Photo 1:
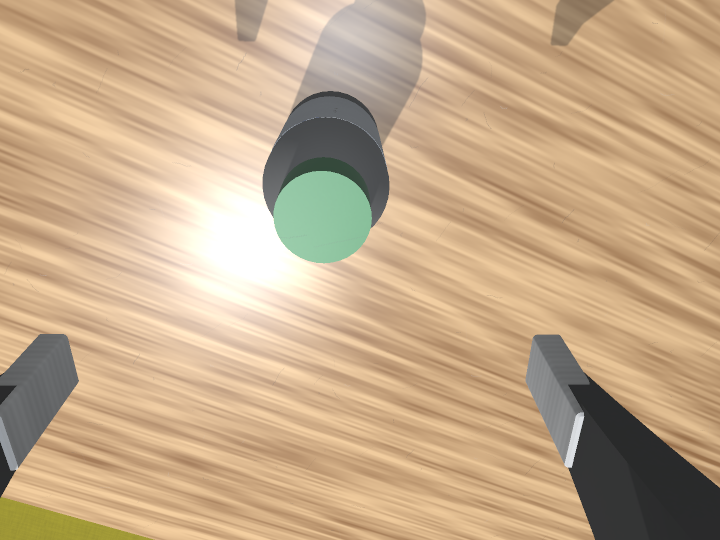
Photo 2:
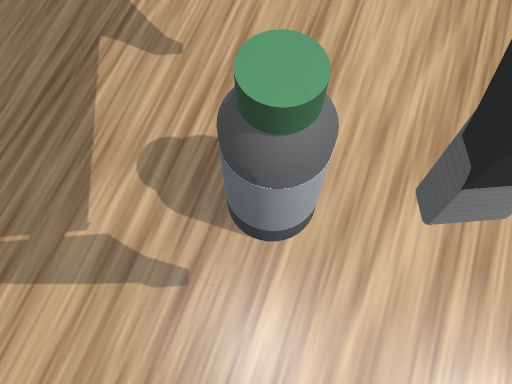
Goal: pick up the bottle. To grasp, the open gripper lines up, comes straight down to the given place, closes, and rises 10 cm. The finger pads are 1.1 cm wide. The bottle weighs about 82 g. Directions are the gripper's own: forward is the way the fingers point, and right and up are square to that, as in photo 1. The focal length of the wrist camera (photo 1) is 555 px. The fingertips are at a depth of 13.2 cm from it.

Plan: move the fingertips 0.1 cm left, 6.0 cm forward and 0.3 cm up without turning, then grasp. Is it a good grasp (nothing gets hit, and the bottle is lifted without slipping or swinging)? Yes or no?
No
